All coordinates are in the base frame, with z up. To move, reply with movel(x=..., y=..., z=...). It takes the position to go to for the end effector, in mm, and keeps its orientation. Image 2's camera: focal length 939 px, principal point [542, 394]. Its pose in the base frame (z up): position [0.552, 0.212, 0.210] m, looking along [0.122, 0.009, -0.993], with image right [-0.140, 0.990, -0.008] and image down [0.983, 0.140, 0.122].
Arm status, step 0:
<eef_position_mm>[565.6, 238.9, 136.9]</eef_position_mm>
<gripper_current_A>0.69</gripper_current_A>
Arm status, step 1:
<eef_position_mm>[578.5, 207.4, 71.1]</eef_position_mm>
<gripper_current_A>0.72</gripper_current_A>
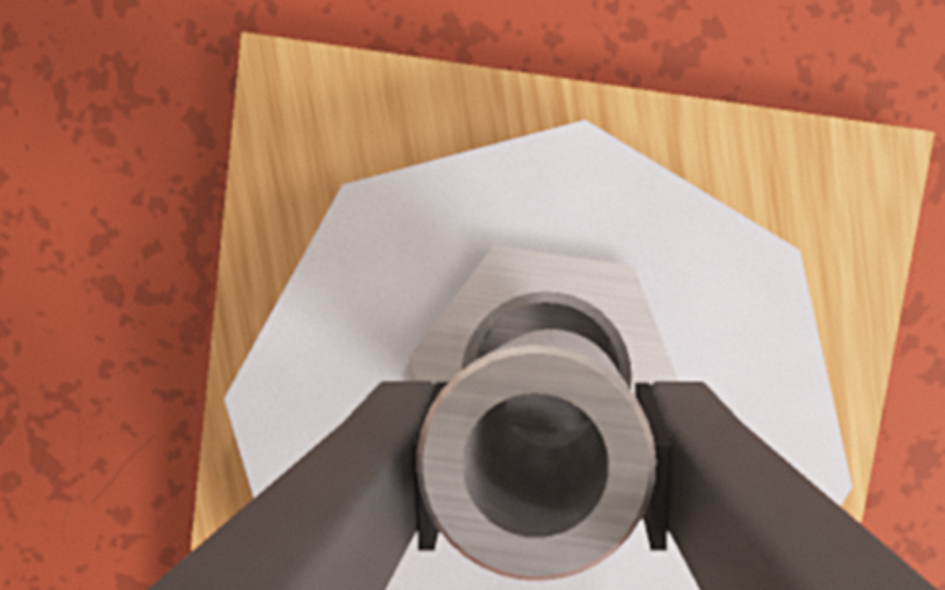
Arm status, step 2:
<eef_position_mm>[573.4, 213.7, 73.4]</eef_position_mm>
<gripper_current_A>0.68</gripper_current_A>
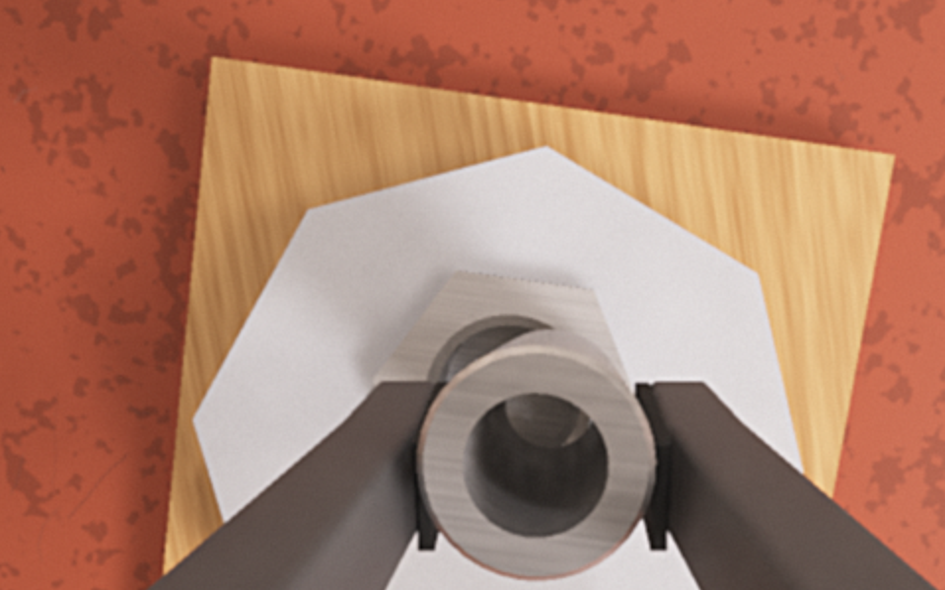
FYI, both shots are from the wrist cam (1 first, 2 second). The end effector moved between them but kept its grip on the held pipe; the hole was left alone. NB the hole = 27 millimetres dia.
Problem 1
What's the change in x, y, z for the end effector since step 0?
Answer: [7.8, -25.2, -63.5]

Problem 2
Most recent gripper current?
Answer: 0.68 A

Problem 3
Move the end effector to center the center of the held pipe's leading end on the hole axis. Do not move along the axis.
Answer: movel(x=574.2, y=206.1, z=73.4)
